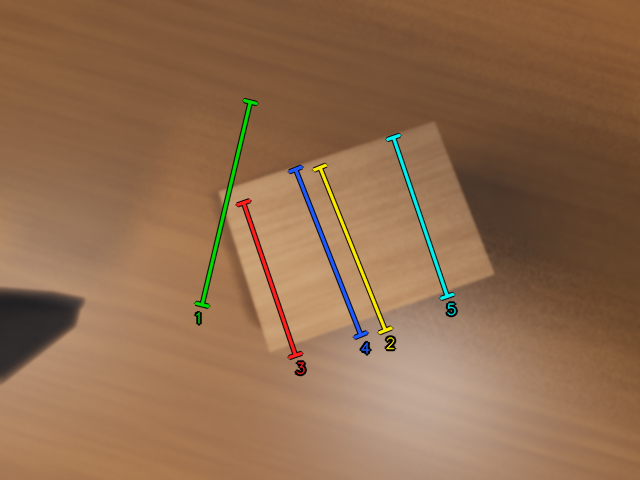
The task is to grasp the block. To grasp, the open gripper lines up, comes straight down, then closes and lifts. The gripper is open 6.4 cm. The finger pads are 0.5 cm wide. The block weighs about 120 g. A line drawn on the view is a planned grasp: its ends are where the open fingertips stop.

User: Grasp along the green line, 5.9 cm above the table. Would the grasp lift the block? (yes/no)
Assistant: no
